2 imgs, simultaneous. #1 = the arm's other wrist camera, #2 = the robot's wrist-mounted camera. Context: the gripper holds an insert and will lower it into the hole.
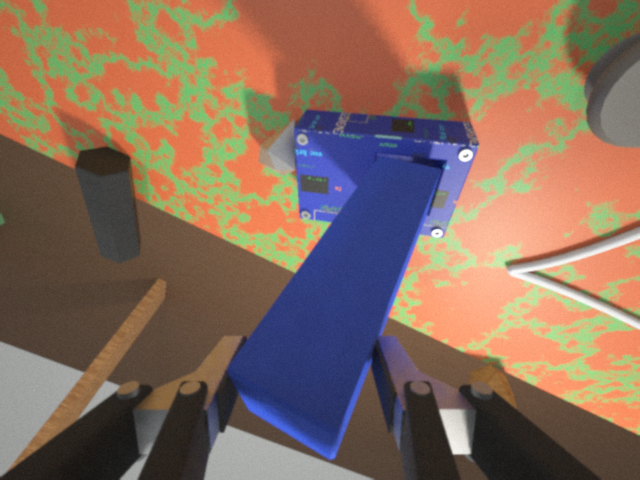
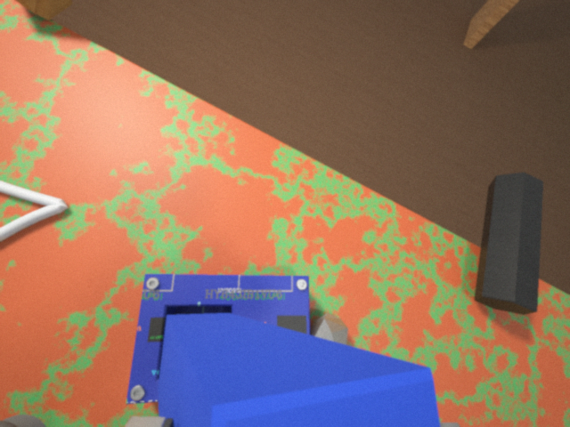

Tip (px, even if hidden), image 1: [404, 187]
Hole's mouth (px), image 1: [404, 186]
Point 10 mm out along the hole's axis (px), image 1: [403, 195]
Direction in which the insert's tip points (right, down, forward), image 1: [0.45, -0.63, 0.64]
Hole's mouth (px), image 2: [196, 340]
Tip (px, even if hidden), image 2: [196, 346]
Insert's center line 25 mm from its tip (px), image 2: [203, 355]
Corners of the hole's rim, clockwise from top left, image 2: [166, 306], [232, 305], [228, 376], [157, 379]
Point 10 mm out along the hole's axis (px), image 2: [194, 344]
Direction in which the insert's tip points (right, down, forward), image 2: [-0.43, 0.26, 0.86]
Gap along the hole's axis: 4.3 mm
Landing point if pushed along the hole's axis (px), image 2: [197, 344]
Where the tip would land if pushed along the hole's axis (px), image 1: [404, 183]

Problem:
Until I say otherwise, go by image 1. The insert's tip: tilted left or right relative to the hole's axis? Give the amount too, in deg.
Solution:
14.4° right

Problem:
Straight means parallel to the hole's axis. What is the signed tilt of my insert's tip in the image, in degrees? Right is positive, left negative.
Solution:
14.4°

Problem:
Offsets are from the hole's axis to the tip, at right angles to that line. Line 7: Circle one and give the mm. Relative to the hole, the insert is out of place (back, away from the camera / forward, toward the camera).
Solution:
Forward, toward the camera, 2.1 mm

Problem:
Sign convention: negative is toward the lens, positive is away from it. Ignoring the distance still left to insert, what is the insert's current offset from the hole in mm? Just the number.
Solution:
-2.1

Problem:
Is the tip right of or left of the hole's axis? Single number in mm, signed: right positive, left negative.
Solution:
+0.1

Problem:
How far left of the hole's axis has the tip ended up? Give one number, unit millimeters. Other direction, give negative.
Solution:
-0.1

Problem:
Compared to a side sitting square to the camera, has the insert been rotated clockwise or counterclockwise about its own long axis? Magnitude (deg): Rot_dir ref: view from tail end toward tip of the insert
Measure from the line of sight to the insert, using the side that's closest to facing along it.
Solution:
12.3° counterclockwise

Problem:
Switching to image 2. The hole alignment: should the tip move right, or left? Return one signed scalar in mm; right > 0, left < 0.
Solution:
-0.3
